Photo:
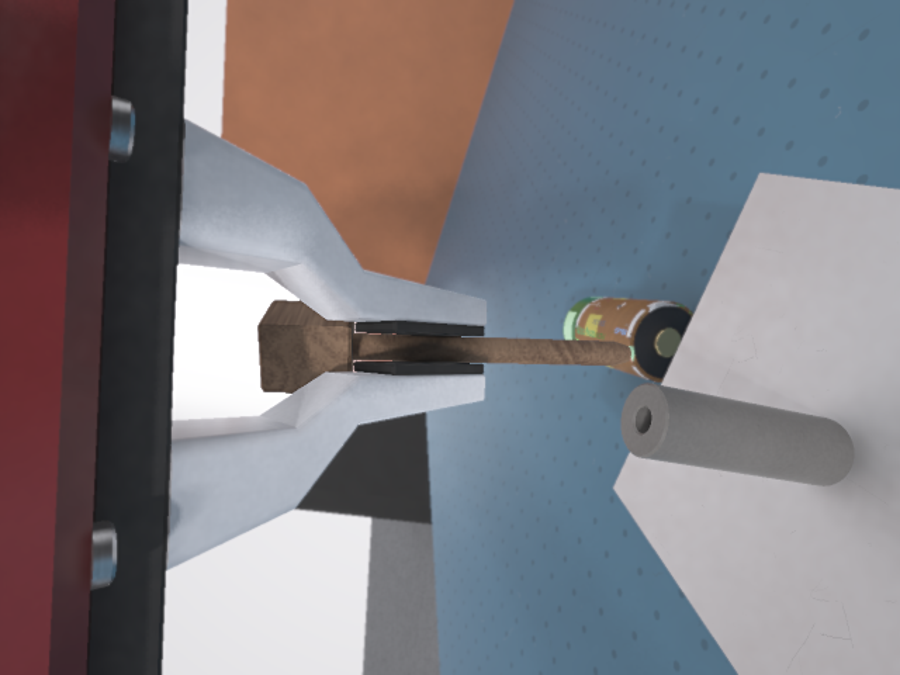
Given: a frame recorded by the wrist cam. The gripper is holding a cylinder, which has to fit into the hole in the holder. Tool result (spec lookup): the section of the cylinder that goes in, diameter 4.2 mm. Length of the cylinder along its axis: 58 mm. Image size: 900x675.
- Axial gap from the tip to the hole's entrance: 7.0 mm
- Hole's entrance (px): [641, 419]
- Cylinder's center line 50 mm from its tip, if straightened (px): [325, 290]
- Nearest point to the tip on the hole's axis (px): [606, 413]
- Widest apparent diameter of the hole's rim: 27 px
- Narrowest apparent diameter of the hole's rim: 16 px
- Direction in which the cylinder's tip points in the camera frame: [0.99, 0.03, 0.16]
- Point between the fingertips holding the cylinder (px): [462, 349]
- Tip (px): [627, 353]
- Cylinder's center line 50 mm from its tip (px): [320, 345]
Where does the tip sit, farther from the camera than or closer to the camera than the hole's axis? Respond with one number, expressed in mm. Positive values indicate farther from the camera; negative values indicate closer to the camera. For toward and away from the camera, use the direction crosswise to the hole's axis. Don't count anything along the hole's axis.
-2.9
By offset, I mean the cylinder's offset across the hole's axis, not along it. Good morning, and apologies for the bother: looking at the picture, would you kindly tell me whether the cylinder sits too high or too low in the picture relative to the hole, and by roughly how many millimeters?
Too high, by 10.6 mm
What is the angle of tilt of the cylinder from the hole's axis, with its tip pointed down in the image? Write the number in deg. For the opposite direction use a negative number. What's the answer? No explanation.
-9.4
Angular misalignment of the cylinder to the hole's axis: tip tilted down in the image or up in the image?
Up
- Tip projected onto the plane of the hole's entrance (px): [663, 361]
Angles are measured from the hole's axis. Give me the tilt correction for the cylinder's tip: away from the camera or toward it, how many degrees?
Away from the camera, 4.6°
